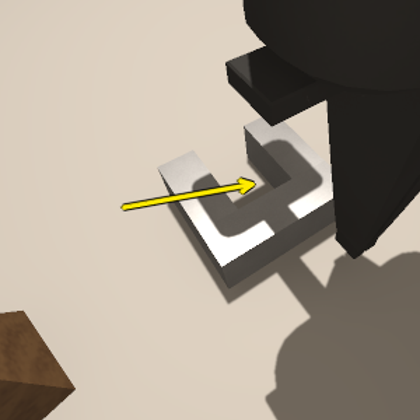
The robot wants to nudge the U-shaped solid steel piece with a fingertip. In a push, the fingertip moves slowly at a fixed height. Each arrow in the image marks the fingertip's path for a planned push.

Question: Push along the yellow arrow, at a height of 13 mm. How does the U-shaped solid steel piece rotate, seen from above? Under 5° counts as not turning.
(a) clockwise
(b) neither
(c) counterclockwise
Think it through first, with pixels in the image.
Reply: The push goes from (124, 207) to (252, 184).
In the image, it goes mostly right.
The center of mass is at (257, 197).
The push's line passes above the center of mass.
Pushing right, above the center of mass, turns it clockwise.
Answer: a
